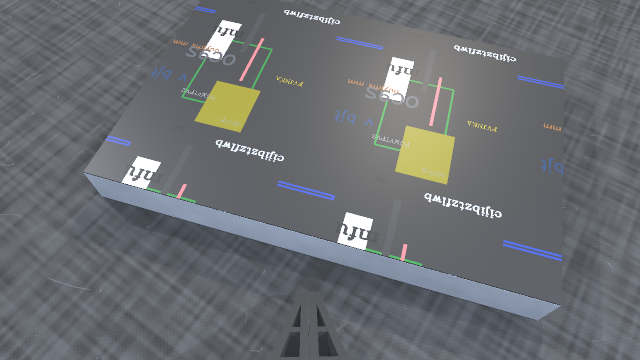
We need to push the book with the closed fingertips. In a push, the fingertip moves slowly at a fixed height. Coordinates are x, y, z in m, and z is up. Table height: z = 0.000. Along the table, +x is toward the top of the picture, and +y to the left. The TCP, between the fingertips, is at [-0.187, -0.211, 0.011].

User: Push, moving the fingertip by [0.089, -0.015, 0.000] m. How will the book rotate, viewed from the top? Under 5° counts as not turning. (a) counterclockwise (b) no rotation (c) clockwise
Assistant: b
